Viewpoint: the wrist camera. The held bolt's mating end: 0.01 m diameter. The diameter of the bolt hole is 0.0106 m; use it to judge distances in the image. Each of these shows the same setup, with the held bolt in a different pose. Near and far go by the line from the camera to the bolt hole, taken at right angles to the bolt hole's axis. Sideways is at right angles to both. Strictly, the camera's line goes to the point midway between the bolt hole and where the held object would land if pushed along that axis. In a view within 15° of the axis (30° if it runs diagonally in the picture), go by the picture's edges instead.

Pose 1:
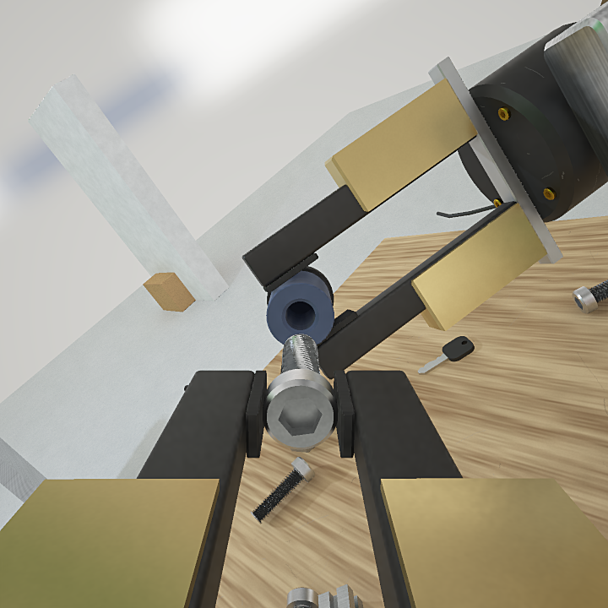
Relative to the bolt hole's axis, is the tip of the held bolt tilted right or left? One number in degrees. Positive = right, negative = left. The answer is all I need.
0
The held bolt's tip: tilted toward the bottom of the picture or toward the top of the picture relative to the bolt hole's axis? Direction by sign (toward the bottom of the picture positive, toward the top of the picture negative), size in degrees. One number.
0
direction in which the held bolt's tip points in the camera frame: [-0.01, -0.23, 0.97]

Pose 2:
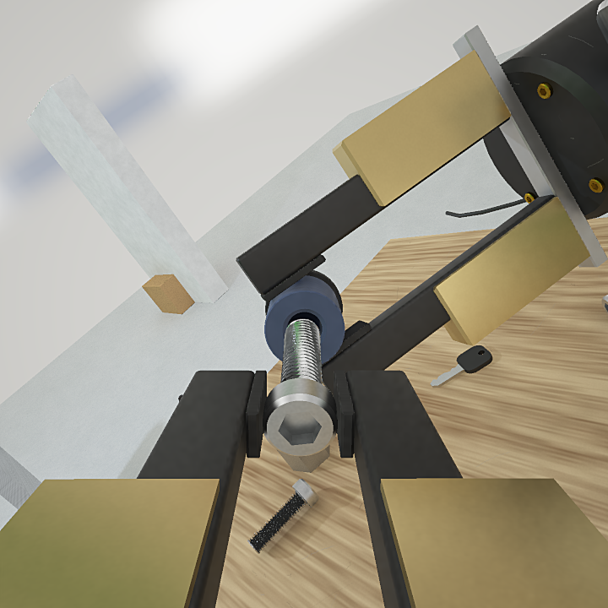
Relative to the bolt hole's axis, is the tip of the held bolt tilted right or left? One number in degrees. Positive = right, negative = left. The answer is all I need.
1
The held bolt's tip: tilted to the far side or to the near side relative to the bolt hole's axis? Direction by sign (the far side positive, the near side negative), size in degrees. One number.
-10
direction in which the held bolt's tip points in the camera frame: [0.01, -0.39, 0.92]

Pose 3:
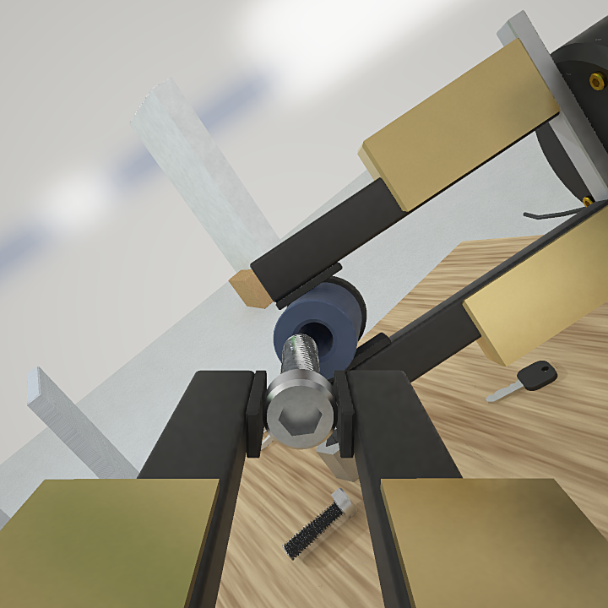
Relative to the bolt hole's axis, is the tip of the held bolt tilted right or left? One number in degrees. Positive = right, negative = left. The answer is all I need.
-9
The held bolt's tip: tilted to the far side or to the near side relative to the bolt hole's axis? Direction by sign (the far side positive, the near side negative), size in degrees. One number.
4
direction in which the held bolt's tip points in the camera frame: [-0.01, -0.23, 0.97]

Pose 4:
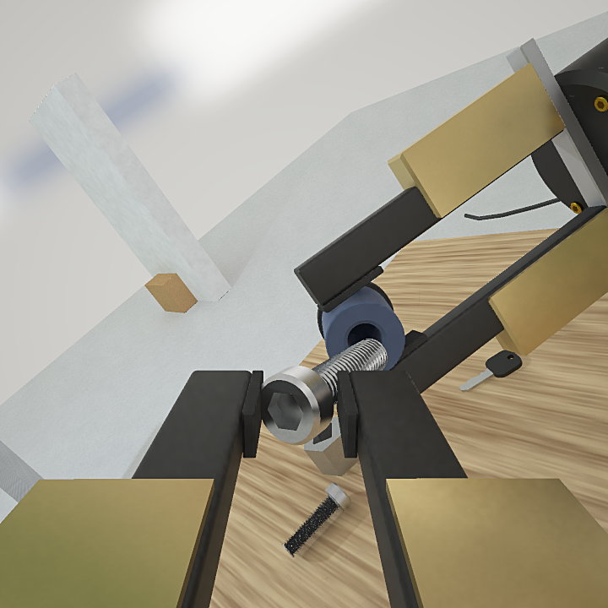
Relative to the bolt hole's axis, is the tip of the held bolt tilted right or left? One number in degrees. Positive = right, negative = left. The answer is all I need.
29
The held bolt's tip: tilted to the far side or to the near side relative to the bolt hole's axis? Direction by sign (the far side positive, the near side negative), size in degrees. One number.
14
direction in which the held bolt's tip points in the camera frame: [0.52, -0.18, 0.83]

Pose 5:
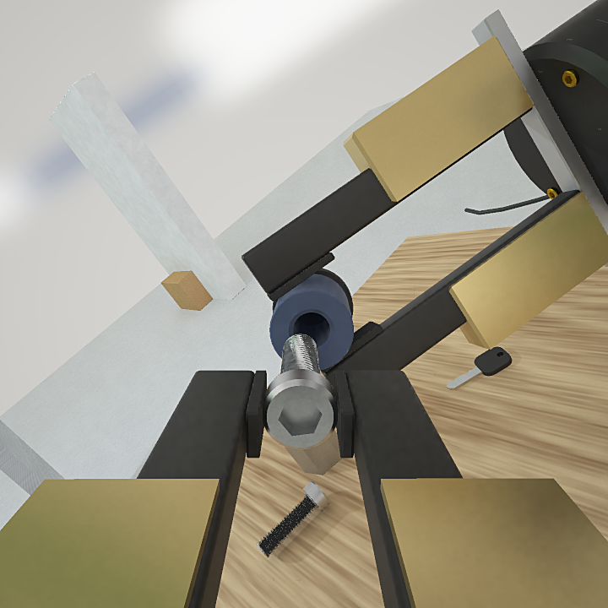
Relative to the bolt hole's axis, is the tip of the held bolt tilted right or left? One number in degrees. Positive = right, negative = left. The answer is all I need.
-2
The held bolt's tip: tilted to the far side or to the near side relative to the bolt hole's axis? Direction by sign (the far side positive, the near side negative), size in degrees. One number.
0
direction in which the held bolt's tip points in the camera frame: [-0.01, -0.23, 0.97]

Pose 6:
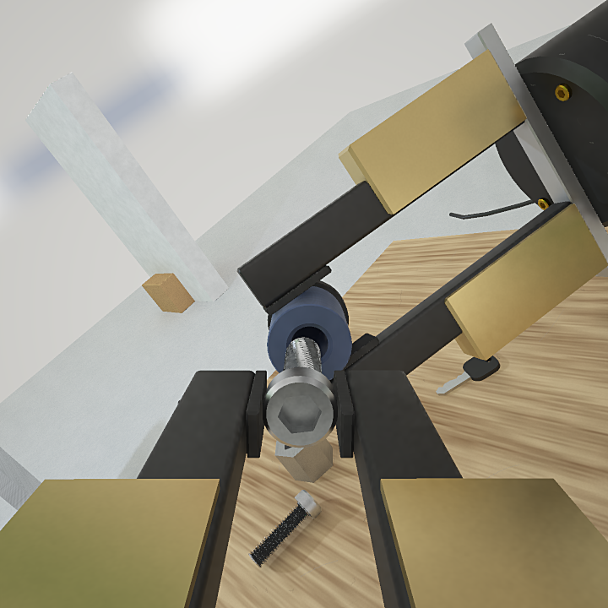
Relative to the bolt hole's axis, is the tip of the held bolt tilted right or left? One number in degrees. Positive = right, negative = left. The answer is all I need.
1
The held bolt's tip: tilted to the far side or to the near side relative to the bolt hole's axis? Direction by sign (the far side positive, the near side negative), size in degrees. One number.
2
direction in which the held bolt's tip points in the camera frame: [0.02, -0.19, 0.98]

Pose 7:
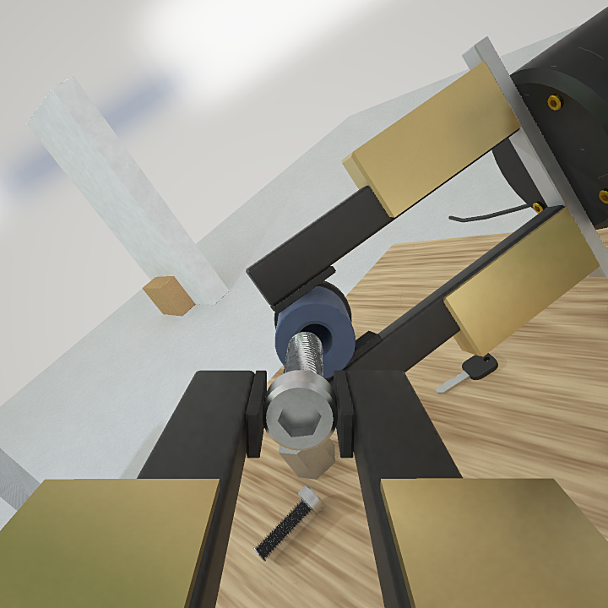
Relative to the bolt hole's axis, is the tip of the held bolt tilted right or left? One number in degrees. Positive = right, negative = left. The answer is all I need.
2
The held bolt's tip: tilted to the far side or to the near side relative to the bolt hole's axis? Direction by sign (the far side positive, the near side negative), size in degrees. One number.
-2
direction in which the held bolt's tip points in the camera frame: [0.03, -0.25, 0.97]

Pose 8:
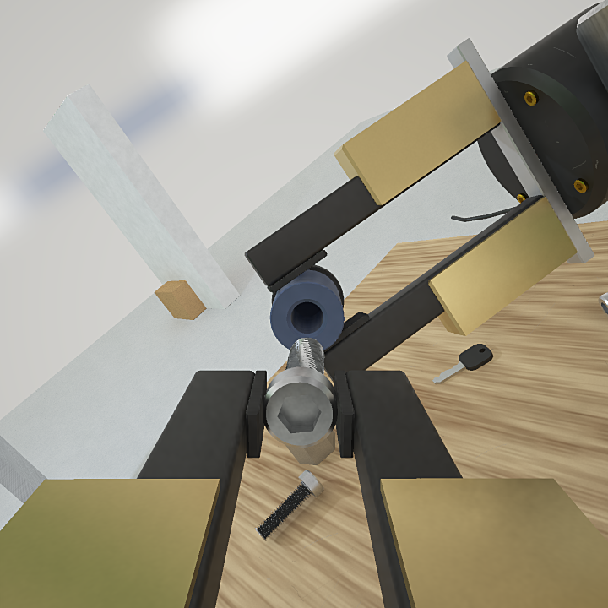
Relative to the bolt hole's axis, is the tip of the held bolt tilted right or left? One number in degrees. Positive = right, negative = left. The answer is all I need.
2
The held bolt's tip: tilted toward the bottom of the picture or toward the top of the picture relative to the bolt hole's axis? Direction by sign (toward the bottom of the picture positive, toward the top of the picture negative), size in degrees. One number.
1
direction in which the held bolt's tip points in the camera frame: [0.04, -0.19, 0.98]
